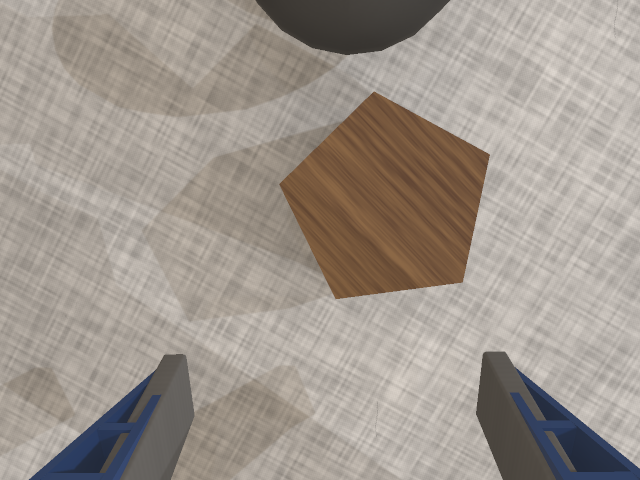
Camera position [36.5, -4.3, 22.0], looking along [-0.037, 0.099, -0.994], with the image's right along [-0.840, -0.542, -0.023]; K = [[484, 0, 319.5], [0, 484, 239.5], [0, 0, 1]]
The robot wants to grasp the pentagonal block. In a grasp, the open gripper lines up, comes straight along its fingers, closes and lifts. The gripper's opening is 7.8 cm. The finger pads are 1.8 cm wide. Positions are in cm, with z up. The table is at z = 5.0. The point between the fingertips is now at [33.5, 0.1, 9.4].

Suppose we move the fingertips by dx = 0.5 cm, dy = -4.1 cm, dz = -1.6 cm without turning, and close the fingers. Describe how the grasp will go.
It's held firmly, and lifts cleanly.
